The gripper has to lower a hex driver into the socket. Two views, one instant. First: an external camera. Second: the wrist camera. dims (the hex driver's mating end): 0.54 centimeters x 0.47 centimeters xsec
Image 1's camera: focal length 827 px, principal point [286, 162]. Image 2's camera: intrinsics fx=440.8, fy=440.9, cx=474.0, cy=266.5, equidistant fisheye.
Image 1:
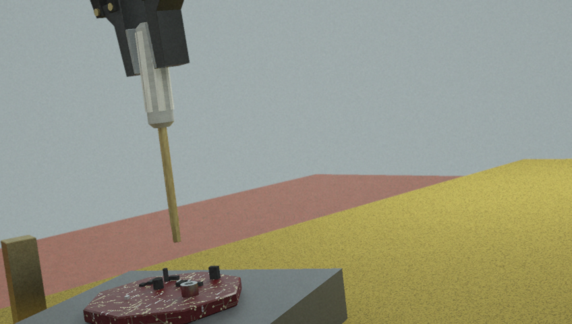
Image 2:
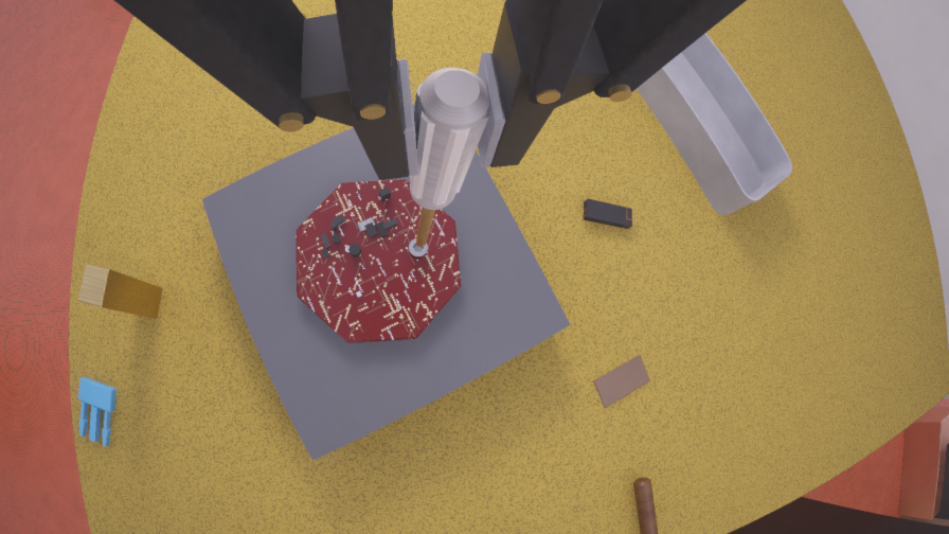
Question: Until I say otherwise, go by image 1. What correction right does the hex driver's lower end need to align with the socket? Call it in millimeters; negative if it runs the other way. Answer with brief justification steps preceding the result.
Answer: Tip at [177, 241], socket at [188, 283]
Gap along the axis ≈ 27.4 mm
Pushed straight in, it lands at [182, 285]
Its miss has a component of 6.2 px left
Scale that way ≈ 1.64 px/mm
Offset = 6.2 / 1.64 = 3.8 mm
Answer: +3.8

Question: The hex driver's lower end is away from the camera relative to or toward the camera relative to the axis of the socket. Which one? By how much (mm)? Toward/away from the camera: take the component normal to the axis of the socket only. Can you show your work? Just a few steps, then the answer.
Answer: Image 1: tip at [177, 241], socket at [188, 283]
Image 2: tip at [420, 242], socket at [418, 247]
Let g be the gap along the axis, d the offset away from image 1's camera, and s the offset to the right in image 1
s ≈ -3.8 mm
In image 1 it looks 26.1 mm out along the axis: 0.97 g + 0.23 d = 26.1
In image 2 it looks 0.8 mm across the axis (right is positive): -0.94 d + 0.35 s = 0.8
Solving: g = 27.4 mm, d = -2.3 mm
Answer: 2.3 mm toward

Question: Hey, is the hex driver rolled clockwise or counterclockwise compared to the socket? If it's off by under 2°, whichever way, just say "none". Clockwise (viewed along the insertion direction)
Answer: Clockwise
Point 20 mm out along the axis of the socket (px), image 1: [184, 251]
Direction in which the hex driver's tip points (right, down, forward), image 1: [0.12, 0.99, 0.10]
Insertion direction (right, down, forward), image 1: [0.12, 0.99, 0.10]
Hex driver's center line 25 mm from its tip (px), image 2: [424, 228]
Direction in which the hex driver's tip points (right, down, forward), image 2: [-0.17, 0.20, 0.96]
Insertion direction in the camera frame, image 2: [-0.17, 0.20, 0.96]
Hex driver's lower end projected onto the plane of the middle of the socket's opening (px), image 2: [418, 254]
